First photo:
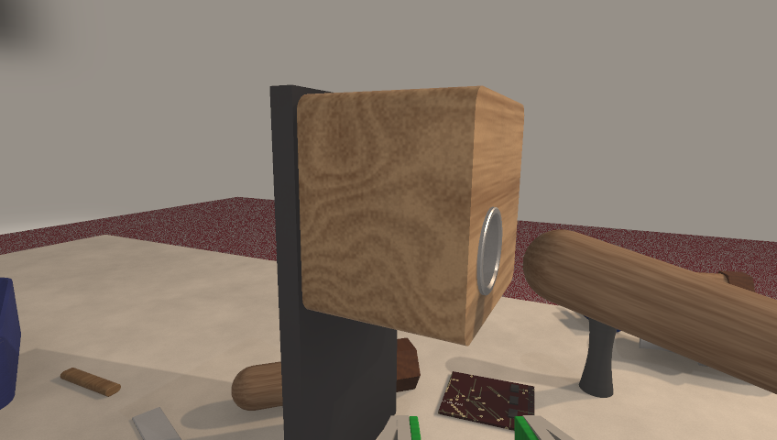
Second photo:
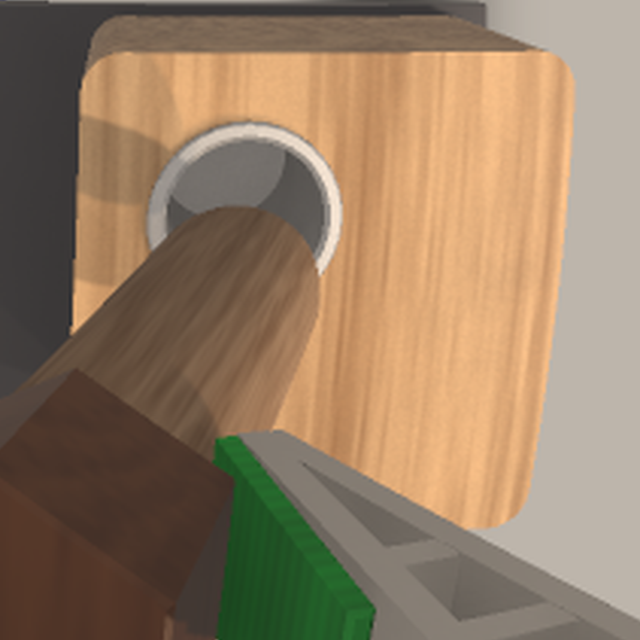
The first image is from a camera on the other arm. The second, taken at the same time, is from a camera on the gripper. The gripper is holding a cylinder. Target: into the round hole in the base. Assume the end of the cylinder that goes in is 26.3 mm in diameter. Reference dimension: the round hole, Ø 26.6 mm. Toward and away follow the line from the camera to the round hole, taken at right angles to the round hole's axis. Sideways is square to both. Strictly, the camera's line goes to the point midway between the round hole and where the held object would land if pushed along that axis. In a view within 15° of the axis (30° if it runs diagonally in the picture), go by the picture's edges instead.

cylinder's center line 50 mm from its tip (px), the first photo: [678, 310]
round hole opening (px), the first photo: [492, 251]
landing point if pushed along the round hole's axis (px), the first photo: [496, 249]
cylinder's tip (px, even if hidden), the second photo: [247, 271]
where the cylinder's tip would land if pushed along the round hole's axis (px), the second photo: [241, 252]

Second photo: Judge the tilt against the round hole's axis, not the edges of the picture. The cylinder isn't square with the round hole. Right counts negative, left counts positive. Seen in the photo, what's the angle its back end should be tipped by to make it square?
-13°

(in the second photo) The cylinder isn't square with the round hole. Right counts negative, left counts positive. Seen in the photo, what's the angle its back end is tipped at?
13°
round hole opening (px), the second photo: [245, 221]
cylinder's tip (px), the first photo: [525, 252]

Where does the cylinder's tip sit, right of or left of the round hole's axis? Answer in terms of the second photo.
left

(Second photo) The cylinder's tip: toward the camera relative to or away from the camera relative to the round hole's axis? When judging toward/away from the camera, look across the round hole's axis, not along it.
away
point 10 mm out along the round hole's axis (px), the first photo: [521, 254]
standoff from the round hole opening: 10.8 mm
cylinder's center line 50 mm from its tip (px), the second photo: [177, 379]

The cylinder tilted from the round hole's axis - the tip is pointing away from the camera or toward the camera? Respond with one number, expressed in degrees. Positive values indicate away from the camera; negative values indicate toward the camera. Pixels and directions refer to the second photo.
6

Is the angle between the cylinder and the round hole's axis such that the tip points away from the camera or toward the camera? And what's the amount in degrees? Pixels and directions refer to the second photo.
away, 6°
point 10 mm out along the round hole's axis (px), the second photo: [251, 237]
